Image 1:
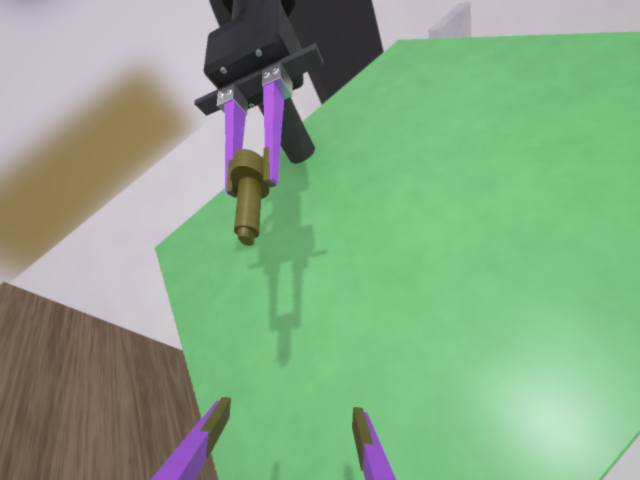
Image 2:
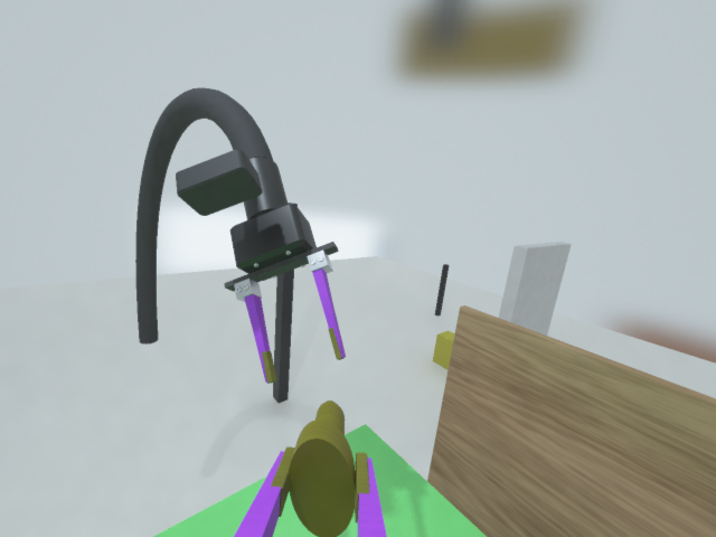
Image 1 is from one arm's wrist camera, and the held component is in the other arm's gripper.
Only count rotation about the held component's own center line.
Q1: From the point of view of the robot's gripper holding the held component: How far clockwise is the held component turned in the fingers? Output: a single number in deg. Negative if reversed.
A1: -14

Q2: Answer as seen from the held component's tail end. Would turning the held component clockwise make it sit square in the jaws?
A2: Yes

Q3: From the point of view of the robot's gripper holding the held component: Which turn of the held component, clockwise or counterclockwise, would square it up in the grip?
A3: Clockwise

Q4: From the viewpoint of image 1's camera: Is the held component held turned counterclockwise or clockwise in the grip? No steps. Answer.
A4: Clockwise
